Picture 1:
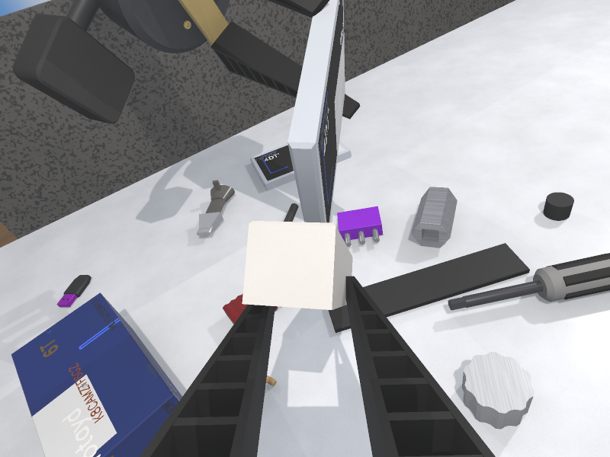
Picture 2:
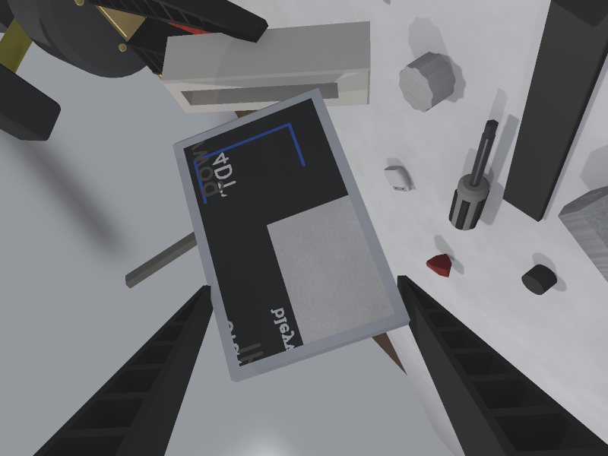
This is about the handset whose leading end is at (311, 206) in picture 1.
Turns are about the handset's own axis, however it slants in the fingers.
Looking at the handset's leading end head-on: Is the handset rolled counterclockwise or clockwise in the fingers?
Clockwise
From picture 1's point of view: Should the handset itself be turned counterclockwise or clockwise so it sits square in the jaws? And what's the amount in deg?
Counterclockwise, 9 degrees
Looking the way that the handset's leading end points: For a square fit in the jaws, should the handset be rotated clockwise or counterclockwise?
Clockwise
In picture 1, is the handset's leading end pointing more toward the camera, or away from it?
Toward
